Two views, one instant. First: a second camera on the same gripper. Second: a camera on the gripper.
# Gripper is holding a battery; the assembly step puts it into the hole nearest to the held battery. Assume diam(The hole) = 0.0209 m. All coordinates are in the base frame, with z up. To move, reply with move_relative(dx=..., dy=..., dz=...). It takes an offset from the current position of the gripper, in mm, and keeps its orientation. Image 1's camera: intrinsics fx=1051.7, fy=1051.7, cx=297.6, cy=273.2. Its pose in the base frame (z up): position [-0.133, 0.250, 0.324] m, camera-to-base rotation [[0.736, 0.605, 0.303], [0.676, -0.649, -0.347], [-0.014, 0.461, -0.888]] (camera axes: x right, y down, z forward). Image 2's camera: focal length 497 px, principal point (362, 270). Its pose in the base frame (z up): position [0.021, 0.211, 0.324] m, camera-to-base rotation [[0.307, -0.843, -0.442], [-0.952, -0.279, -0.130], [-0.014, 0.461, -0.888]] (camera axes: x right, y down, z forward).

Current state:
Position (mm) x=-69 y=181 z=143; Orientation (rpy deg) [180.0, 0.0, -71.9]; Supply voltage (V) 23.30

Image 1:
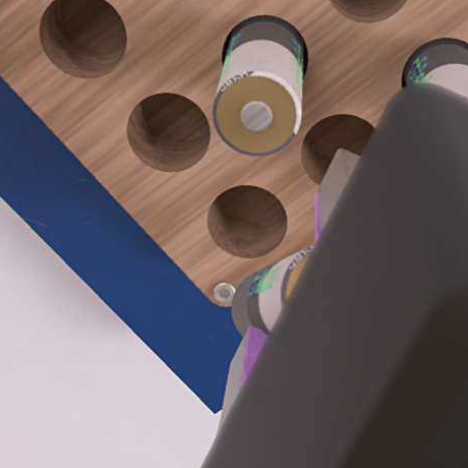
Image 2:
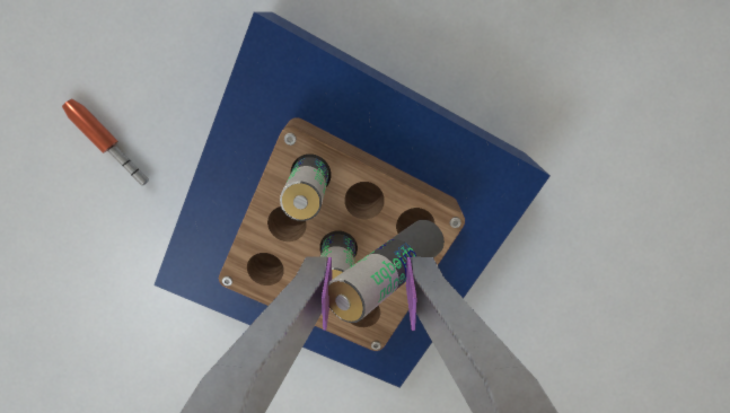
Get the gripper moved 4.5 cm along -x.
move_relative(dx=-45, dy=0, dz=0)

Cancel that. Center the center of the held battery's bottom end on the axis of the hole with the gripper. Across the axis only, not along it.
move_relative(dx=-9, dy=-1, dz=0)

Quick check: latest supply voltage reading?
23.30 V
